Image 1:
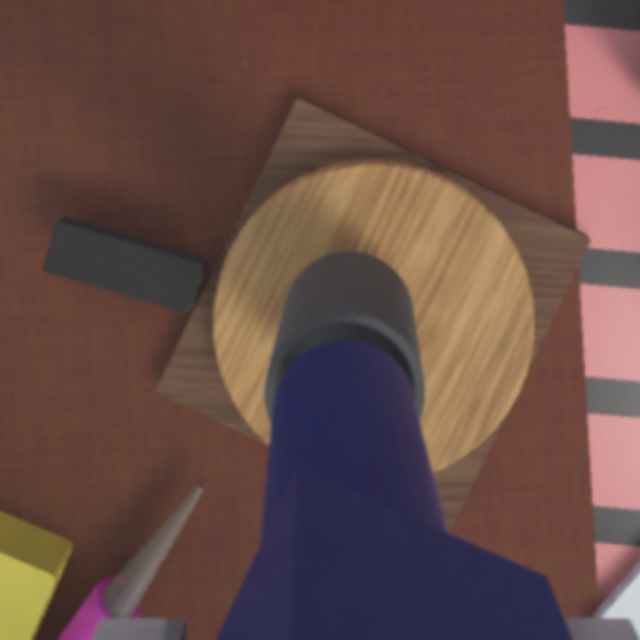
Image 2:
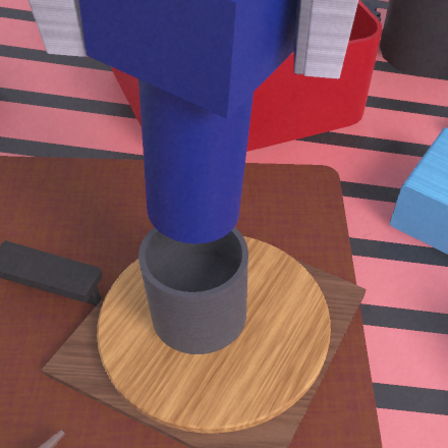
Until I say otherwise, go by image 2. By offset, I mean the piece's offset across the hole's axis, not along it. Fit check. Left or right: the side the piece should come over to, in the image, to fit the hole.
Left

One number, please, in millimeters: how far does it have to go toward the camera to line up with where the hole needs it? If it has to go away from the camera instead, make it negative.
+6 mm

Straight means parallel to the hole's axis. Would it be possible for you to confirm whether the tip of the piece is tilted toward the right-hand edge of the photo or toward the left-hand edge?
It is tilted toward the left-hand edge.

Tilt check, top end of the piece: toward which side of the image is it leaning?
Right

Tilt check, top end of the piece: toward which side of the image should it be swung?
Left
